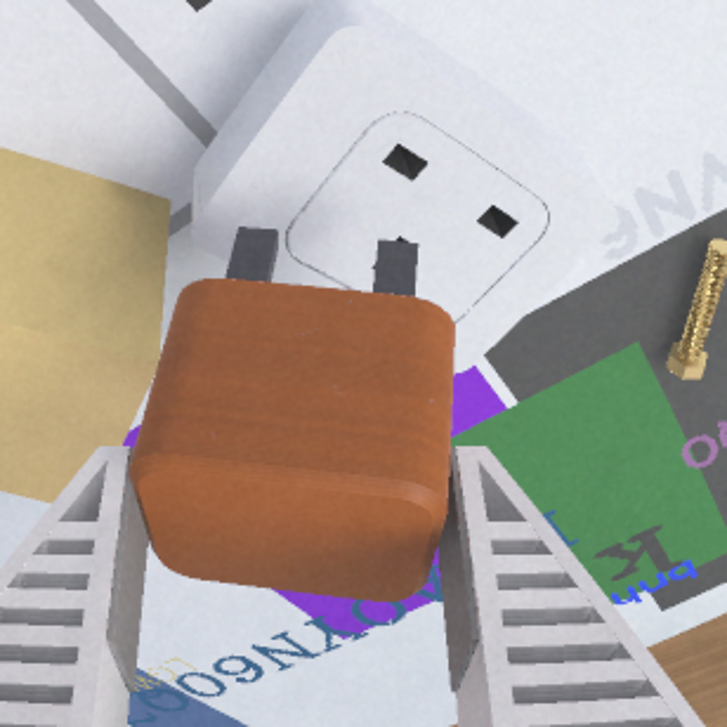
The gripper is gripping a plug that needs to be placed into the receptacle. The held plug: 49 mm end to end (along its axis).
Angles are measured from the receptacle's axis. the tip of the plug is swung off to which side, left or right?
right

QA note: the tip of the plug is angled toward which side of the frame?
Right

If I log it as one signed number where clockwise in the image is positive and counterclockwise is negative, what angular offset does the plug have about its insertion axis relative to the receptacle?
-34°

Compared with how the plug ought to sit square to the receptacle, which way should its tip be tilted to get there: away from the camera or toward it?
Away from the camera

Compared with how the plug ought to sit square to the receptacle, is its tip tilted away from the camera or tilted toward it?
Toward it

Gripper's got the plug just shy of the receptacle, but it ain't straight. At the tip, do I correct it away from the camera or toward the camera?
Away

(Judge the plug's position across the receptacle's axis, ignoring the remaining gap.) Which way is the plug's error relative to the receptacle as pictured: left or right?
Left

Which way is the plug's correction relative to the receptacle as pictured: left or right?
Right

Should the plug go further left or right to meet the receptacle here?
right

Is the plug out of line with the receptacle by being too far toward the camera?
Yes

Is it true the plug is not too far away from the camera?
Yes

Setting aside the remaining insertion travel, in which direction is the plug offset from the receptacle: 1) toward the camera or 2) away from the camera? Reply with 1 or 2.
1
